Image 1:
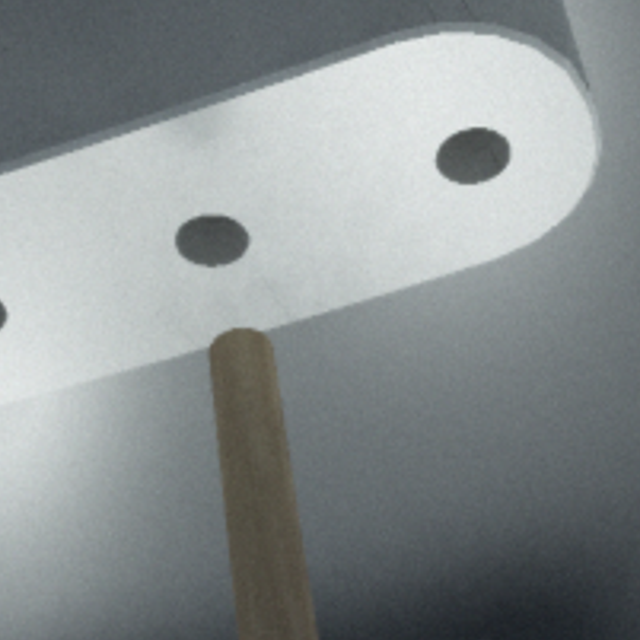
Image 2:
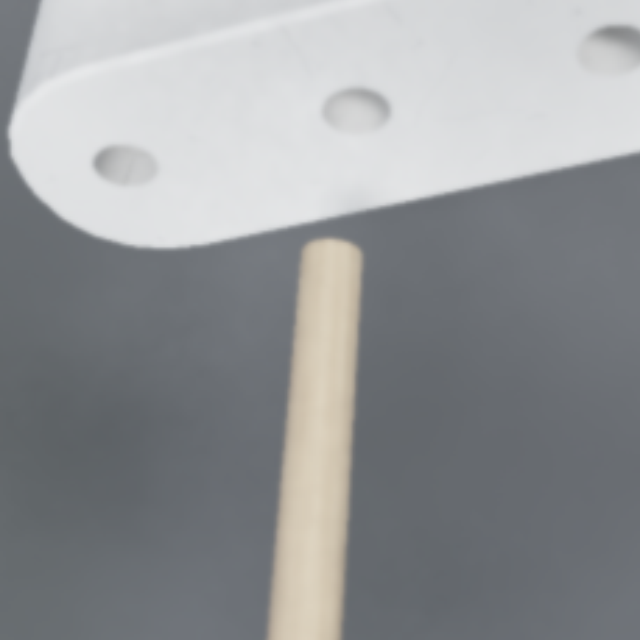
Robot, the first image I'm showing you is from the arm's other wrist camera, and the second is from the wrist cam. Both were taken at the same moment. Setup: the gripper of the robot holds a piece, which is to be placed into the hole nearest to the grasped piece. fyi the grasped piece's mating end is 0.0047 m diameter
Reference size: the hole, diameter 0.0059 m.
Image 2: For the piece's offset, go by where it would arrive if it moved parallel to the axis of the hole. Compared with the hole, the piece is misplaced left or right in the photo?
Left
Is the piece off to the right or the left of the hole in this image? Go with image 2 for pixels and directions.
The left
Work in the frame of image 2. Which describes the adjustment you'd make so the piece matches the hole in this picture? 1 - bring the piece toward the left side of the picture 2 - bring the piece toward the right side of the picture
2
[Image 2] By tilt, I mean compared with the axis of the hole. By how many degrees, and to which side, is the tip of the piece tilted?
4° to the right
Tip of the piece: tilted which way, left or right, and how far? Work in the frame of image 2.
4° to the right
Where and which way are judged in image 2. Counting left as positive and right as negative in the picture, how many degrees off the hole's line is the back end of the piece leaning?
4°
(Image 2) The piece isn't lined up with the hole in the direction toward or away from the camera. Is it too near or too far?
Too far
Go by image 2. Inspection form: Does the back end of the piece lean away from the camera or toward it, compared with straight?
The back end leans 7° away from the camera.
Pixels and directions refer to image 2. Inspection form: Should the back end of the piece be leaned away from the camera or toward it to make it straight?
The back end should be leaned 7° toward the camera.
